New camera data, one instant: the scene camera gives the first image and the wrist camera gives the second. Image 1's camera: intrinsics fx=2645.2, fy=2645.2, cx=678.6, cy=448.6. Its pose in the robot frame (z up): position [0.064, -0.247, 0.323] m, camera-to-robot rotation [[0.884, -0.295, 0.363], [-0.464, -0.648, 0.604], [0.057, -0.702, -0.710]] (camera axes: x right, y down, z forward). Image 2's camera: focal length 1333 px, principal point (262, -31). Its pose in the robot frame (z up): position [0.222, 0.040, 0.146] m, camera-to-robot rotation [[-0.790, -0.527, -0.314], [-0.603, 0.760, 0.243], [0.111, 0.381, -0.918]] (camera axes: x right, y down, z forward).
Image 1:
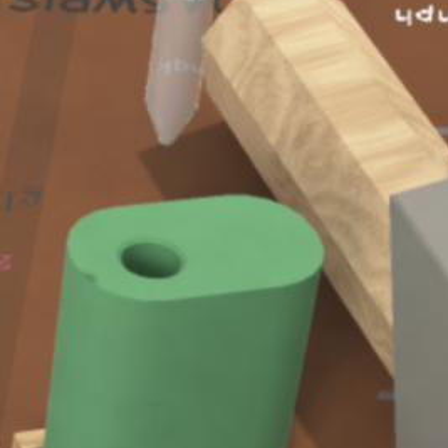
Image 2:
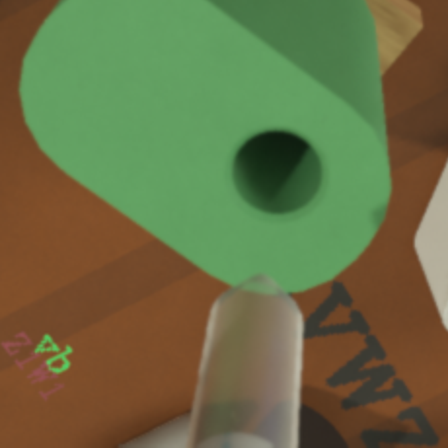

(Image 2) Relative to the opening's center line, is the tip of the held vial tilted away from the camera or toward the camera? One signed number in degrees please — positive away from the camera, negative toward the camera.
0
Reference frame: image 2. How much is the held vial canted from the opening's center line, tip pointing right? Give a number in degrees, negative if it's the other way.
0
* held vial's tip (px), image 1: (166, 141)
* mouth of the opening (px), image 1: (151, 257)
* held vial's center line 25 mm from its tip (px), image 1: (184, 14)
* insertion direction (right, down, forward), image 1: [-0.24, 0.75, 0.62]
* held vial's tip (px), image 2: (260, 283)
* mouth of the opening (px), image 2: (276, 175)
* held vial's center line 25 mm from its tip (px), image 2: (242, 437)
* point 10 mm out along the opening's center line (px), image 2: (272, 213)
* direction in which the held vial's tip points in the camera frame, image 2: [0.06, -0.27, 0.96]
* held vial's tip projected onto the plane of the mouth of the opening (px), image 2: (272, 180)
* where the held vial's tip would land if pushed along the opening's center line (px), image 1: (150, 254)
